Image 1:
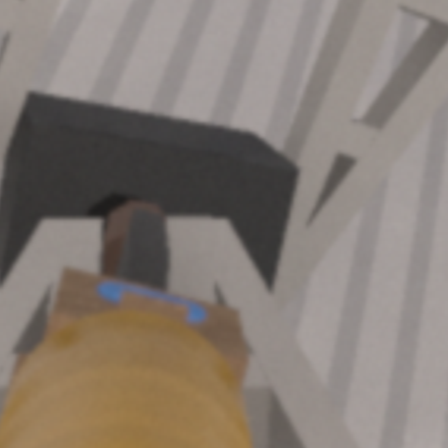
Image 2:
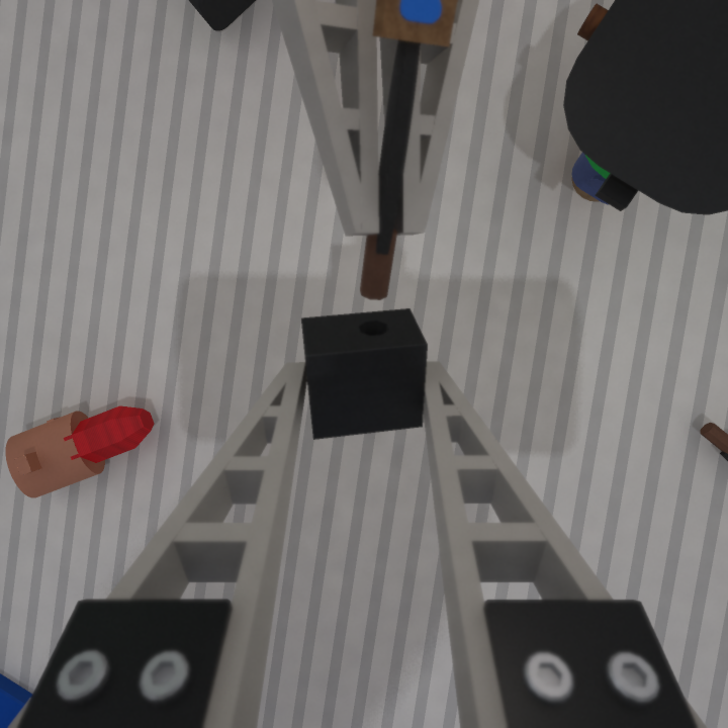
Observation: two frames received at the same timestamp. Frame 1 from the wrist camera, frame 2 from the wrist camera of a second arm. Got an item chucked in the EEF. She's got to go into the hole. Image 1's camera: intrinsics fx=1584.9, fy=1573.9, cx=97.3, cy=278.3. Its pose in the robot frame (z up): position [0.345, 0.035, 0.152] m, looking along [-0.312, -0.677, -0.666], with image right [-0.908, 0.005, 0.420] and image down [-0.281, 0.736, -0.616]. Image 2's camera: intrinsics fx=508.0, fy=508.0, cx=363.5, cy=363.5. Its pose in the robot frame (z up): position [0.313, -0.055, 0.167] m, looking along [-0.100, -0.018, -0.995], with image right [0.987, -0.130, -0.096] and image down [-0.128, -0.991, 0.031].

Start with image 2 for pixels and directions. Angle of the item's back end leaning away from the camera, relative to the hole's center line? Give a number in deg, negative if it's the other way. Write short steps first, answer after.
If it were straight, the item would be seen about 64° from end-on
It's seen about 65° from end-on
Its back end leans 65 - 64 = 1° away from the camera, so its tip points toward the camera
Final answer: 1
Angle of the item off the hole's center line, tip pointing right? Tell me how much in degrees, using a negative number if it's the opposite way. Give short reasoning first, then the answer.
Tip at (373, 294)
30 mm back along its center line: (400, 98)
If it were straight, that would be at (371, 97)
The difference has a component of 29.2 px right
At about 7.21 px/mm, that's 29.2 / 7.21 = 4.0 mm
Its back end leans asin(4.0 / 30) = 8° that way, so its tip points left
Final answer: -8
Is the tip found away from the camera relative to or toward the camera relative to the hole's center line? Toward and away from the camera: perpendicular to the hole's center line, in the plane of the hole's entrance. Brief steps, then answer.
Image 2: tip at (373, 294), hole at (373, 328)
Image 1: tip at (138, 232), hole at (119, 228)
Let g be the gap along the axis, d the offset away from image 2's camera, and s the offset to the right in image 2
s ≈ -0.1 mm
In image 2 it looks 5.8 mm out along the axis: 0.86 g + 0.5 d = 5.8
In image 1 it looks 1.1 mm across the axis (right is positive): -0.74 d - 0.67 s = 1.1
Solving: g = 7.6 mm, d = -1.4 mm
Final answer: toward
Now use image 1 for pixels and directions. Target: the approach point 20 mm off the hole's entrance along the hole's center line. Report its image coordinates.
(153, 293)
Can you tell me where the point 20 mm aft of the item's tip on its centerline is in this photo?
(133, 296)
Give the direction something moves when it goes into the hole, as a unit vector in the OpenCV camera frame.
[-0.10, -0.24, 0.97]
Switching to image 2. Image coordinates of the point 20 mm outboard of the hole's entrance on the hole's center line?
(373, 219)
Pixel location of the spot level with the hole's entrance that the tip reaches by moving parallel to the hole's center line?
(373, 331)
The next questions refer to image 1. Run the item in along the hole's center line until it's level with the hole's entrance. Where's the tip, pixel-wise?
(126, 211)
